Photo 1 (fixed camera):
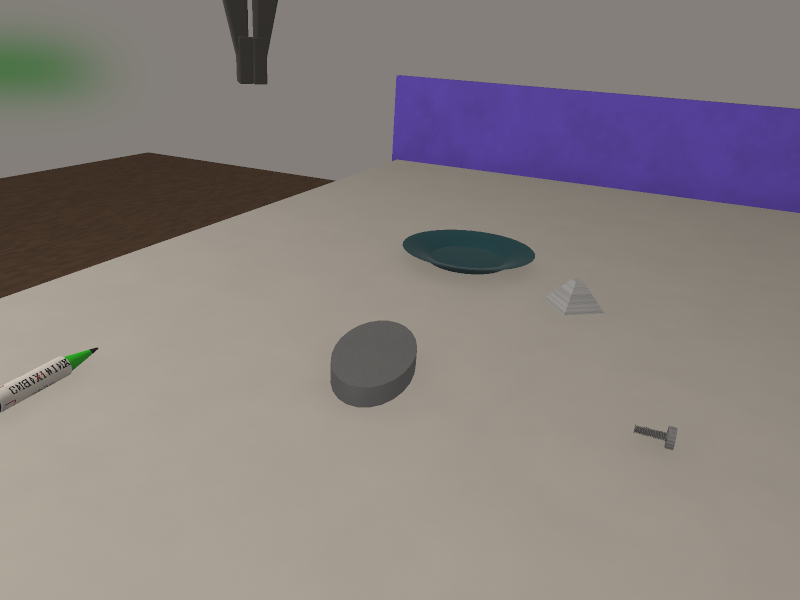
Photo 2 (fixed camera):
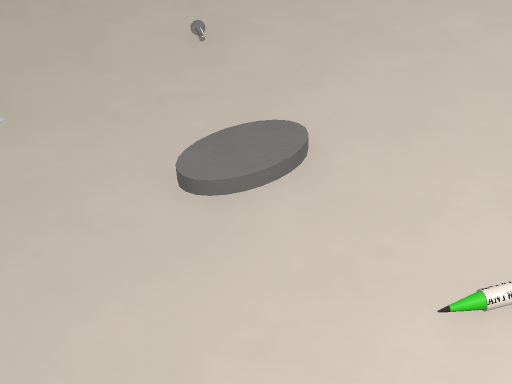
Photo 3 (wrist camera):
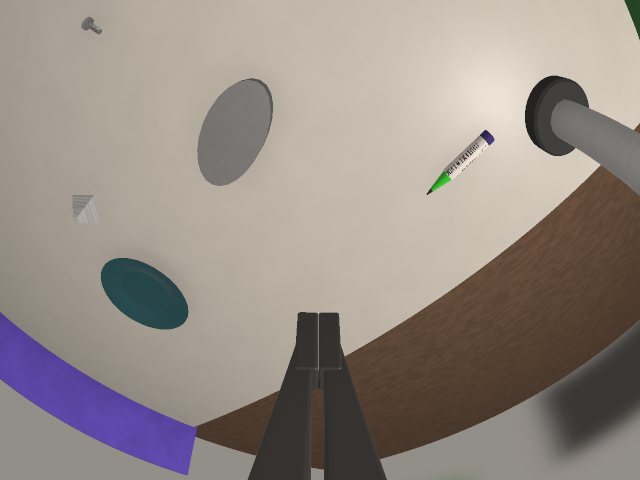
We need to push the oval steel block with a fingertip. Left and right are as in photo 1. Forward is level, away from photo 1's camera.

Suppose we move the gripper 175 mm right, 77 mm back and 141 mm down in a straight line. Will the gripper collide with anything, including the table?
No.
